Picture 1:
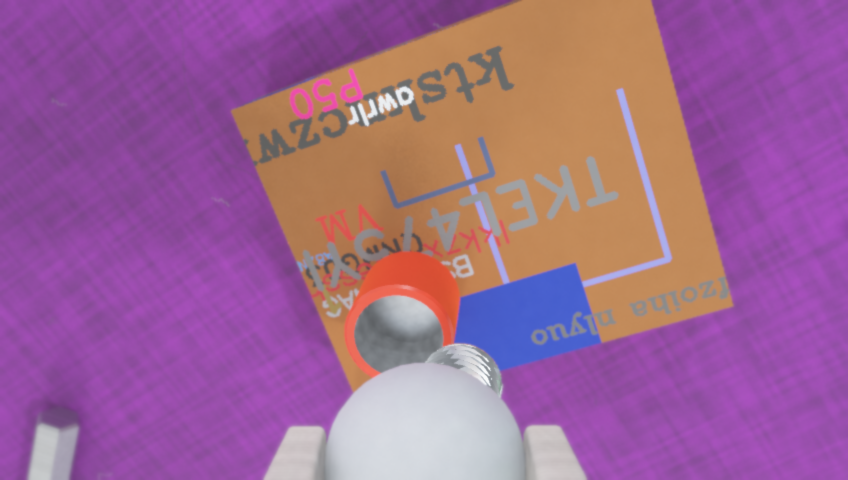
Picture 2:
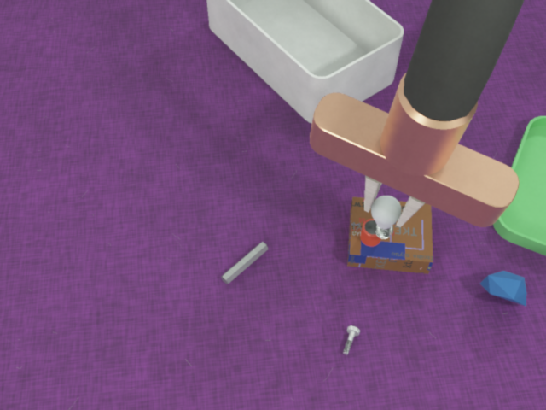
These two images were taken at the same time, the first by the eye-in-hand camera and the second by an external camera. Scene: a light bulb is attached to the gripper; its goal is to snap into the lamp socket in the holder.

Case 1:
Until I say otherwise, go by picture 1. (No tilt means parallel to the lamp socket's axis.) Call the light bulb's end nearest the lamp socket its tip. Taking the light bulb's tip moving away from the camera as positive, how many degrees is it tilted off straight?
6°
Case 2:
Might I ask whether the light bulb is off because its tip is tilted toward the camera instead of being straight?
No
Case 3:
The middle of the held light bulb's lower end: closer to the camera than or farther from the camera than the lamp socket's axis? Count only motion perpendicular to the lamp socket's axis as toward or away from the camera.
farther
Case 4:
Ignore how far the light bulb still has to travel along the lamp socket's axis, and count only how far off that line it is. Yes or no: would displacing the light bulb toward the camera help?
Yes
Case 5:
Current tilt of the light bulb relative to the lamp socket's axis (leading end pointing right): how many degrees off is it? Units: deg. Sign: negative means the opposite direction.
8
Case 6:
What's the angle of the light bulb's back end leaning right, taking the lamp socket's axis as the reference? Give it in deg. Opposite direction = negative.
-8
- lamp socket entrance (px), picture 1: (398,337)
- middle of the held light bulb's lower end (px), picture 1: (462,381)
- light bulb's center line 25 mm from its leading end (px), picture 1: (426,461)
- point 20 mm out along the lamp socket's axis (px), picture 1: (376,408)
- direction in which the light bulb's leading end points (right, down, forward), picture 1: [0.21, -0.18, 0.96]
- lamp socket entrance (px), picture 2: (373,227)
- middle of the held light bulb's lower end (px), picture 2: (383,233)
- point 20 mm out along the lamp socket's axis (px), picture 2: (376,213)
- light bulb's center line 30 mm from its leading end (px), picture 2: (386,206)
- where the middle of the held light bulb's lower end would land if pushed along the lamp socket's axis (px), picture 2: (382,236)
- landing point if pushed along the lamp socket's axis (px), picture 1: (463,367)
